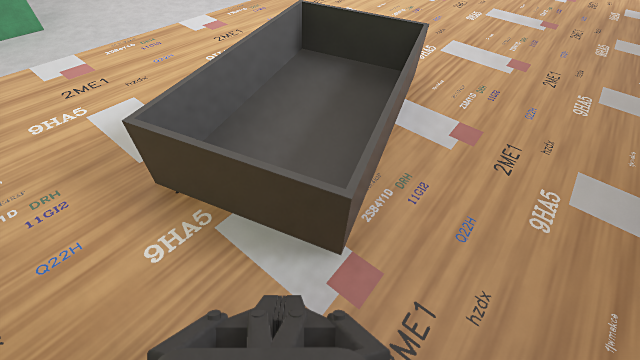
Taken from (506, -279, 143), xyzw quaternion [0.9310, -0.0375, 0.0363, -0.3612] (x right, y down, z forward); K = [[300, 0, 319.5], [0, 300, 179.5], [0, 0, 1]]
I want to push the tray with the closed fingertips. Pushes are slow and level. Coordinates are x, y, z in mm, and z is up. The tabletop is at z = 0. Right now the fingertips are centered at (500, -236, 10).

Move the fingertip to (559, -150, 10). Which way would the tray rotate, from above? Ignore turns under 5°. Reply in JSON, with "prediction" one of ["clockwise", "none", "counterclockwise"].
{"prediction": "counterclockwise"}

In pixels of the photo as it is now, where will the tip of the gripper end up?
(374, 167)

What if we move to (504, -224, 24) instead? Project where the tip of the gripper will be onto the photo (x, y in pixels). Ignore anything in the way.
(289, 274)

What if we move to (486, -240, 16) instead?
(245, 327)

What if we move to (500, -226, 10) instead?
(281, 295)

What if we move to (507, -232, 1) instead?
(299, 313)

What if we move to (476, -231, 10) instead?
(224, 311)
